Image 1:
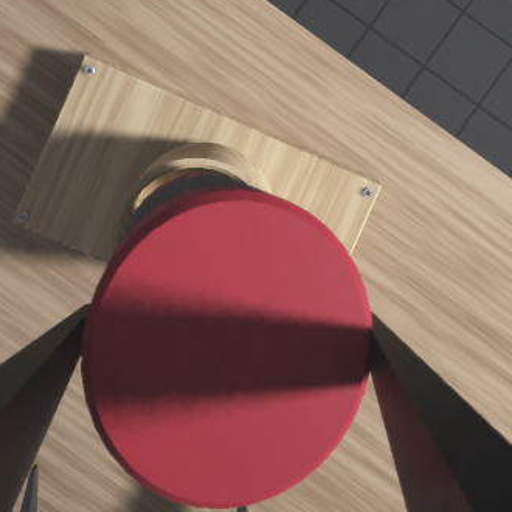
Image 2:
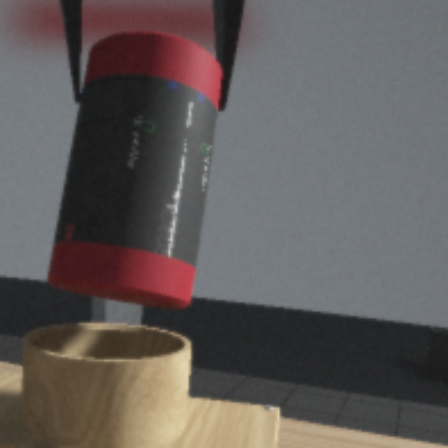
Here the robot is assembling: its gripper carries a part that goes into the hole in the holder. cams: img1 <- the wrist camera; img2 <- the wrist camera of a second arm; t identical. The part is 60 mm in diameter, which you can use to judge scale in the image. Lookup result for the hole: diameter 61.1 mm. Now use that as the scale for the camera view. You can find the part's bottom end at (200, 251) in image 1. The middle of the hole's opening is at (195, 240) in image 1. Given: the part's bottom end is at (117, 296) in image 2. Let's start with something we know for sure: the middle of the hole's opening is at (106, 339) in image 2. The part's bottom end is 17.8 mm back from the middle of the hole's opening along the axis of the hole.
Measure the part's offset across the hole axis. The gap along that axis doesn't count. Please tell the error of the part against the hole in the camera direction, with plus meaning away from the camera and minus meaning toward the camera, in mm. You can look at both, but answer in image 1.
-3.3 mm
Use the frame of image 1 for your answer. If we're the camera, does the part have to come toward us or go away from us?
away from us
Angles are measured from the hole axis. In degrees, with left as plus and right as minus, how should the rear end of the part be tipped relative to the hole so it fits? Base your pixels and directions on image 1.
+6°
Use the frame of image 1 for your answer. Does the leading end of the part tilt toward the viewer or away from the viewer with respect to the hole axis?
Away
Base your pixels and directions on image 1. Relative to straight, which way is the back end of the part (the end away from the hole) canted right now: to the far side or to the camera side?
Camera side
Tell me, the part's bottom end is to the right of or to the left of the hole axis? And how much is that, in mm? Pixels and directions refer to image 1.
Right, 3.3 mm
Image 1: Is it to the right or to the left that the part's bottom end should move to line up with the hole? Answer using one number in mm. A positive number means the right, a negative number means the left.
-3.3
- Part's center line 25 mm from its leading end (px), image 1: (205, 264)
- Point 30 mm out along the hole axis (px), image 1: (185, 270)
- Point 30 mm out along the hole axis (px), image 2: (109, 267)
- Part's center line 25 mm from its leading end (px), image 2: (127, 237)
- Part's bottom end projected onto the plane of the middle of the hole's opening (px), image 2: (115, 338)
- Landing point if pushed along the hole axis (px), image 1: (204, 235)
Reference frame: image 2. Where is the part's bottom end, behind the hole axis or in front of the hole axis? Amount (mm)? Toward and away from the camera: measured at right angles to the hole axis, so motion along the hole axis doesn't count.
Behind, 2.8 mm
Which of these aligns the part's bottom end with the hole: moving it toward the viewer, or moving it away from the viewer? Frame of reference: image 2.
Toward
